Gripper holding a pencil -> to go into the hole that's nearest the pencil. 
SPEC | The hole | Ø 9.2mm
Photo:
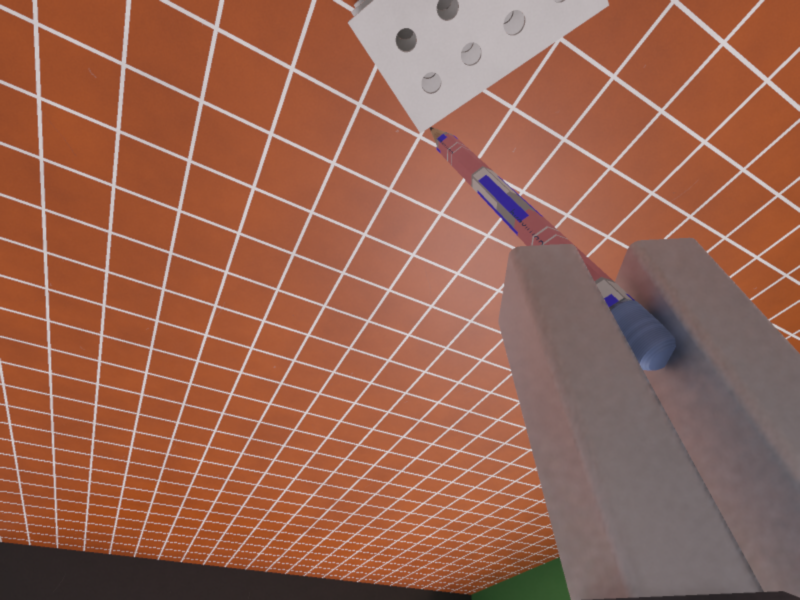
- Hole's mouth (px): (431, 83)
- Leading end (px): (430, 127)
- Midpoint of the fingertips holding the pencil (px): (588, 284)
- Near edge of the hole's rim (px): (429, 72)
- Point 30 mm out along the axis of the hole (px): (436, 106)
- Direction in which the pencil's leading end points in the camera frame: [-0.28, -0.62, 0.73]
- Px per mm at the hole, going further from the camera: 2.3
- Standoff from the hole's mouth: 42 mm
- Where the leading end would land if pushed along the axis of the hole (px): (423, 92)
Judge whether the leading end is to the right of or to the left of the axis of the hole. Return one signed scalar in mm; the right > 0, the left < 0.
-4
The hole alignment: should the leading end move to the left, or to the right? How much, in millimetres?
4 mm right
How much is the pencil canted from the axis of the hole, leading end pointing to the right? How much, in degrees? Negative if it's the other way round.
-15
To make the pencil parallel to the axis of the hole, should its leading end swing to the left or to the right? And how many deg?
15° right
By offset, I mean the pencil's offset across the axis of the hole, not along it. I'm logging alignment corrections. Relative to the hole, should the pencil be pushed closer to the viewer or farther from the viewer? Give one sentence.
It should be pushed closer to the viewer.
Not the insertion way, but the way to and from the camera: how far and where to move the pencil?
3 mm closer to the camera
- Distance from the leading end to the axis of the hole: 5 mm
